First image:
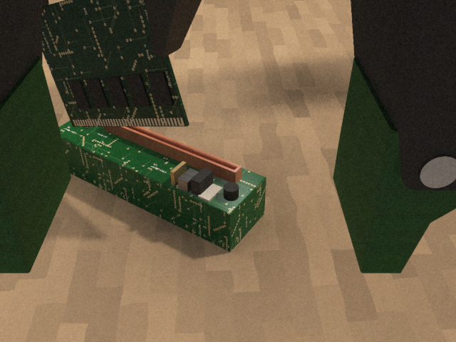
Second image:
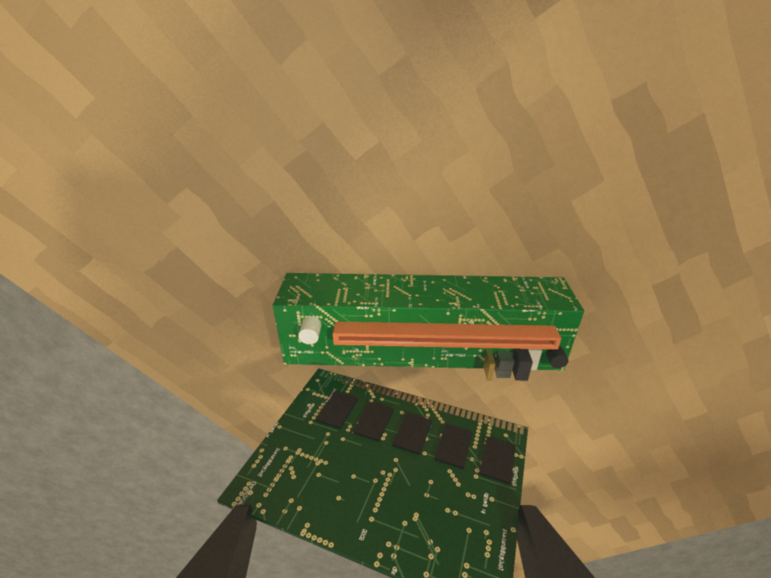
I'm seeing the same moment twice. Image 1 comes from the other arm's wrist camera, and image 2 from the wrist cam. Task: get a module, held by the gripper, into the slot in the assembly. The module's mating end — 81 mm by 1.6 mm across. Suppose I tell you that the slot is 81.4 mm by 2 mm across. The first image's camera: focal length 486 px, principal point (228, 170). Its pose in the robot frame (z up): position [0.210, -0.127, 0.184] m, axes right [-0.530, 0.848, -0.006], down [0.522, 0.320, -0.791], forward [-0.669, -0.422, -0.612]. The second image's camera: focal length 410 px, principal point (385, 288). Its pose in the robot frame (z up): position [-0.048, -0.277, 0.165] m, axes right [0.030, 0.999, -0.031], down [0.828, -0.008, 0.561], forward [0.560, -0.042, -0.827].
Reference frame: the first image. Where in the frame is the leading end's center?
(125, 126)
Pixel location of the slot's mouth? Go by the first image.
(167, 141)
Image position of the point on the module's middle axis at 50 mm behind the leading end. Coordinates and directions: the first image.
(86, 19)
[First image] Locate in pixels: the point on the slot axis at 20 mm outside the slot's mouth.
(163, 106)
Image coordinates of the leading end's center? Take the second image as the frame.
(415, 396)
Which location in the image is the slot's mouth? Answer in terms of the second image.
(445, 341)
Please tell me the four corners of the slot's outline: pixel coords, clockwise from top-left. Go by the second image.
(341, 337), (551, 341), (550, 345), (342, 341)
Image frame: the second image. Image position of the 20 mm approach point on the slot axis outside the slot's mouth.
(451, 380)
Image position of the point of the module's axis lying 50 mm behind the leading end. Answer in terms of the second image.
(361, 521)
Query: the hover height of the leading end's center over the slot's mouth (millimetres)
13.3 mm
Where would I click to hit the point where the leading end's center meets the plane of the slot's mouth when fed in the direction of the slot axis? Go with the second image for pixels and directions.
(414, 370)
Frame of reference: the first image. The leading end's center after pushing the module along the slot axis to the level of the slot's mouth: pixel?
(128, 149)
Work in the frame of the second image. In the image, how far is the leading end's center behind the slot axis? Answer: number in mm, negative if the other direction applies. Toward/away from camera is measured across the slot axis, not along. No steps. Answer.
14.3
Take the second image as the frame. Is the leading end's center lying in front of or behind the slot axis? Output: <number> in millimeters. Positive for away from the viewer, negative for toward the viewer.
14.3
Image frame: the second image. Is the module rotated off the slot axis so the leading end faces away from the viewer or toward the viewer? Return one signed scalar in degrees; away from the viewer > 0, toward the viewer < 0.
5.7
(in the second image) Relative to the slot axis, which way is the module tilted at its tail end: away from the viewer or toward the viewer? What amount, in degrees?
toward, 5.7°
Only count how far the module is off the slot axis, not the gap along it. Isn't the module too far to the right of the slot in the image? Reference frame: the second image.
No
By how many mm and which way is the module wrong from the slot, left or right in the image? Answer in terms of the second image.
13.1 mm left
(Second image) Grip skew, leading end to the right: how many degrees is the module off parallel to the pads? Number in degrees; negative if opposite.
20.8
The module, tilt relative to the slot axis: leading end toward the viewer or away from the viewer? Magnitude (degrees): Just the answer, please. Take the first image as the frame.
toward, 16.0°
